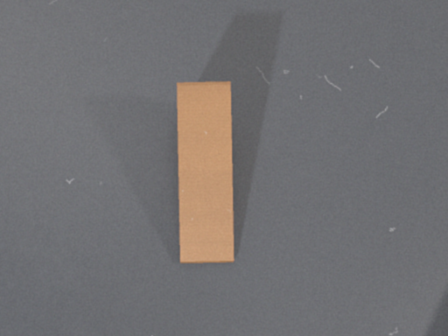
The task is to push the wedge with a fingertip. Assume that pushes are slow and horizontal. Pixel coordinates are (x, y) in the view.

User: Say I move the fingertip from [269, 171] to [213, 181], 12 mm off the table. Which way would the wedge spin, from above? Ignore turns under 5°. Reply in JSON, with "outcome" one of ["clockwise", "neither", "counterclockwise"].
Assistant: {"outcome": "clockwise"}
